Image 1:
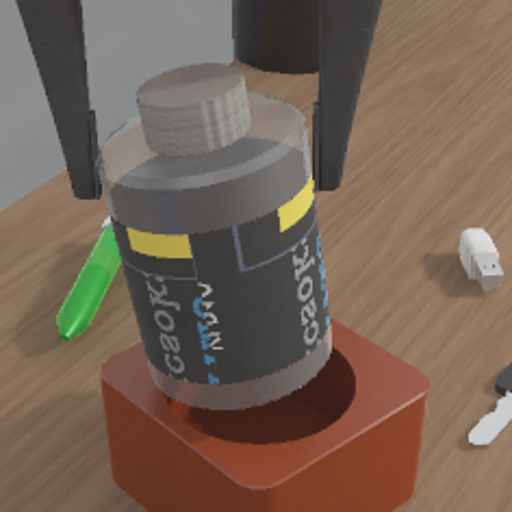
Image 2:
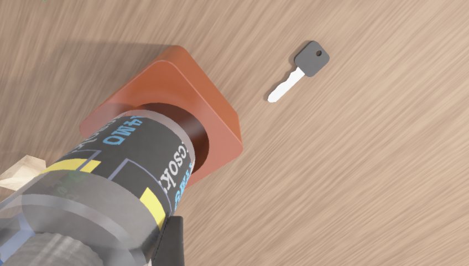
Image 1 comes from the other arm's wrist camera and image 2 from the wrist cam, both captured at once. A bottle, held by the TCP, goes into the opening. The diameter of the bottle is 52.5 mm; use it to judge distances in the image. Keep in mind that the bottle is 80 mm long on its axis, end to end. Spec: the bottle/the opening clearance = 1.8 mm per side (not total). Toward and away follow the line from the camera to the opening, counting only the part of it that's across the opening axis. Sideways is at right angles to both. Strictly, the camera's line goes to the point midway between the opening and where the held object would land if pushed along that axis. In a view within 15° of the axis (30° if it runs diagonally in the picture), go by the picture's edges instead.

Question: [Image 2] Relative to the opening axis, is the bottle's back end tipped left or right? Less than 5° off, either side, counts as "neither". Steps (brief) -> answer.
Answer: Leading end at [151, 150]
50 mm back along its center line: [98, 218]
If it were straight, that would be at [118, 222]
The difference has a component of 20.6 px left
At about 2.72 px/mm, that's 20.6 / 2.72 = 7.6 mm
Its back end leans asin(7.6 / 50) = 9° that way, so its leading end points right
Final answer: Left

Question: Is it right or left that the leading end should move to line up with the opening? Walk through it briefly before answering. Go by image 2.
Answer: Leading end at [151, 150], opening at [163, 145]
Gap along the axis ≈ 7.7 mm
Pushed straight in, it lands at [154, 143]
Its miss has a component of 8.8 px left
Scale that way ≈ 1.71 px/mm
Offset = 8.8 / 1.71 = 5.1 mm
Final answer: Right
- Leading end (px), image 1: [241, 357]
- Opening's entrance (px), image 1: [259, 381]
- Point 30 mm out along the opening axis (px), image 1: [259, 293]
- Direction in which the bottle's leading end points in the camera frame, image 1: [0.17, 0.75, 0.63]
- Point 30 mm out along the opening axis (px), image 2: [150, 178]
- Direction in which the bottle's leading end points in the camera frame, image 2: [0.09, -0.45, 0.89]
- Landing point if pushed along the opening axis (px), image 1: [241, 379]
